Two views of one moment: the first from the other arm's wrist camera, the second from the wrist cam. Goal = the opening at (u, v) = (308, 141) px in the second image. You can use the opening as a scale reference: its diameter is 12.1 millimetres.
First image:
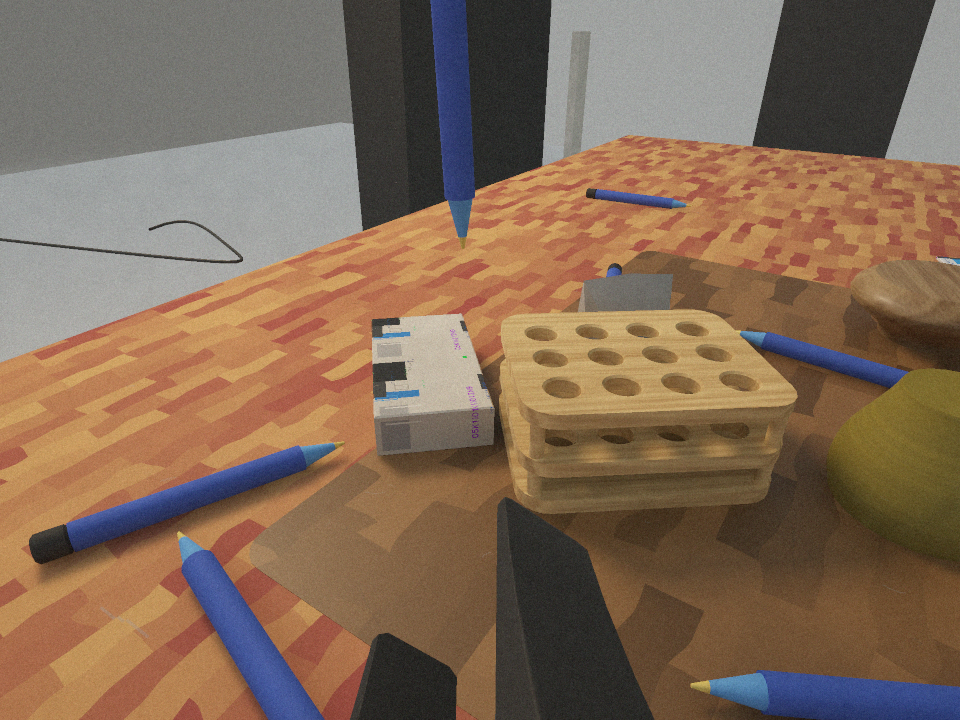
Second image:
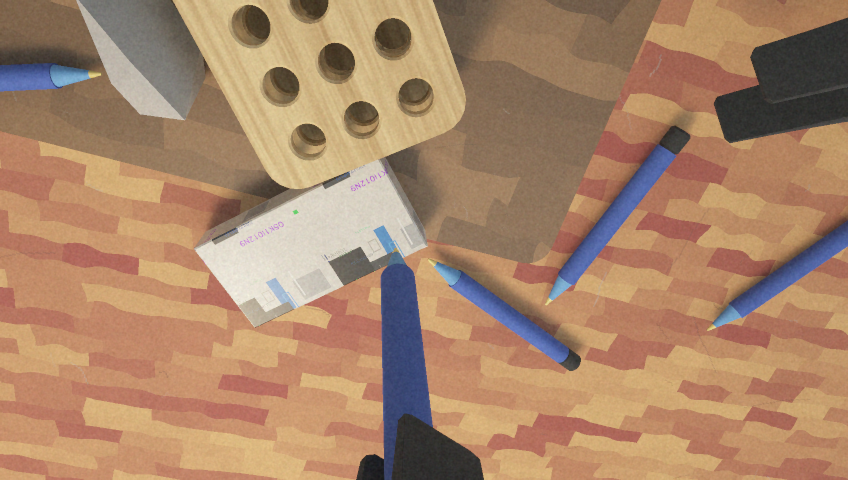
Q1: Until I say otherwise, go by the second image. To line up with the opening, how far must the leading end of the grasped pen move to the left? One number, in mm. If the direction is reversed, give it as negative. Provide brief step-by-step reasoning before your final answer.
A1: Leading end at (395, 249), opening at (308, 141)
Gap along the axis ≈ 40.4 mm
Pushed straight in, it lands at (393, 200)
Its miss has a component of 93.6 px to the right
Scale that way ≈ 2.86 px/mm
Offset = 93.6 / 2.86 = 32.7 mm
Final answer: 32.7
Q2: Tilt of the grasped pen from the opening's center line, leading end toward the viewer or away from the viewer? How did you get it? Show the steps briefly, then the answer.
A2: If it were straight, the grasped pen would be seen about 26° from end-on
It's seen about 29° from end-on
Its rear end leans 29 - 26 = 3° away from the viewer, so its leading end points toward the viewer
Final answer: Toward
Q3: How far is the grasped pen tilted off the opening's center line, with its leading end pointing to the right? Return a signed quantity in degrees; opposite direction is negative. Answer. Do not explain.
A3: -1
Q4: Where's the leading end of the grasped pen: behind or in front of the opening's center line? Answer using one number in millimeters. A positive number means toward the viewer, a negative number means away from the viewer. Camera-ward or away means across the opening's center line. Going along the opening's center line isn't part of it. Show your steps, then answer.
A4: The second image: leading end at (395, 249), opening at (308, 141)
The first image: leading end at (463, 248), opening at (542, 332)
Let g be the gap along the axis, d the offset away from the second image's camera, and s the offset to the right in the second image
s ≈ 32.8 mm
In the second image it looks 17.5 mm out along the axis: 0.29 g + 0.92 d - 0.27 s = 17.5
In the first image it looks 25.5 mm out along the axis: 0.9 g + 0.16 d - 0.41 s = 25.5
Solving: g = 40.4 mm, d = 15.9 mm
Final answer: -15.9
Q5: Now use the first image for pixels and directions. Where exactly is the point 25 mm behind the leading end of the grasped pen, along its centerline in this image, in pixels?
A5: (458, 168)
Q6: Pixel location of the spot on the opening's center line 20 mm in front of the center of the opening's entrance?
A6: (545, 284)
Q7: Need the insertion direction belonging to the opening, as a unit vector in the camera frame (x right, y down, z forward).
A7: [-0.01, 0.88, 0.48]
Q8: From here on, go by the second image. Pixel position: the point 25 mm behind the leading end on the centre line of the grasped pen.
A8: (399, 295)
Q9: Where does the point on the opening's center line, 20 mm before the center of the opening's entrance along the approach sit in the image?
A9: (300, 158)
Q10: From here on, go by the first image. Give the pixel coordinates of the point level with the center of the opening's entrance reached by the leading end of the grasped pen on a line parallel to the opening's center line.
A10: (463, 358)
